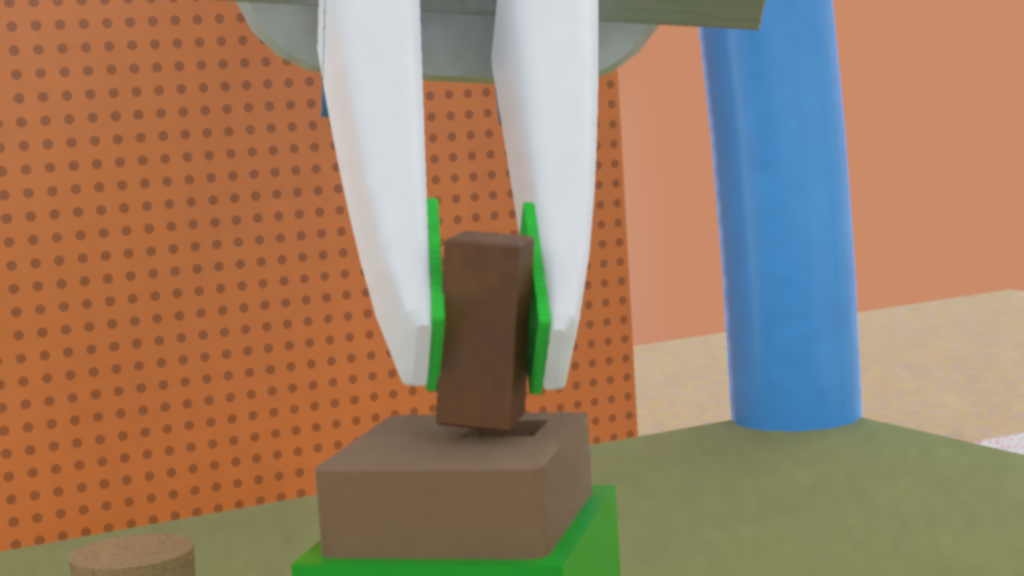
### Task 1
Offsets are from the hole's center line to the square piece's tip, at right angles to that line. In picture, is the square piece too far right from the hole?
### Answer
No
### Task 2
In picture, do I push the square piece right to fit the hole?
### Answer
Yes
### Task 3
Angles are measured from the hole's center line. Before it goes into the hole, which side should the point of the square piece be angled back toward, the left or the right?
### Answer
It should be angled back toward the right.
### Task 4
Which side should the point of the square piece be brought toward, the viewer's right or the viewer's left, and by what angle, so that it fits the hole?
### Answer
The viewer's right, 7°
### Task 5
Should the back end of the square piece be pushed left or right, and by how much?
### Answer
Left, 7°
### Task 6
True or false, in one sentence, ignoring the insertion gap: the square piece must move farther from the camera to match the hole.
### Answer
True, it must move farther from the camera.
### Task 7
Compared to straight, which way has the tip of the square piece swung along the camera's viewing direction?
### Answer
Away from the camera
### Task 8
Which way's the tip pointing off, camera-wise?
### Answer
Away from the camera.
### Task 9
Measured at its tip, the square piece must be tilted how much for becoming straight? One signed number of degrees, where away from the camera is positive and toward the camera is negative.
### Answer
-2°
